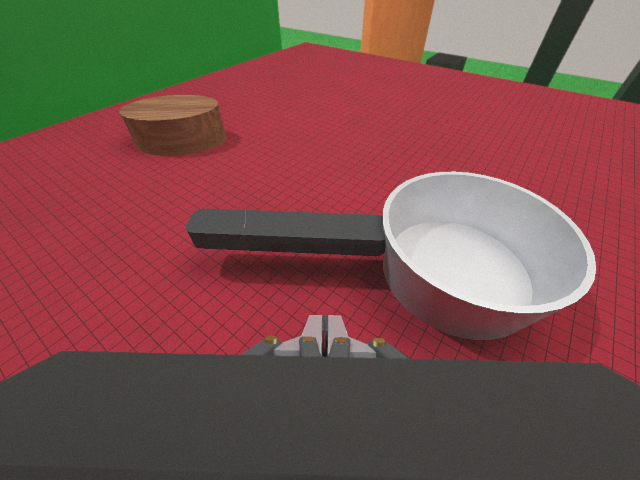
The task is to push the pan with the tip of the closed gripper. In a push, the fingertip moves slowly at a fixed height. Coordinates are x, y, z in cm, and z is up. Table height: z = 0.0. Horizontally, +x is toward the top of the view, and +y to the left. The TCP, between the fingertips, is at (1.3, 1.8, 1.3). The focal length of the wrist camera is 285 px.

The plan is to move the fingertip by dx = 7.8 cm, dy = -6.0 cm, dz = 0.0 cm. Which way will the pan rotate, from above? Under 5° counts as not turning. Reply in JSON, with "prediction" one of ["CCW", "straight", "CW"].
{"prediction": "CW"}
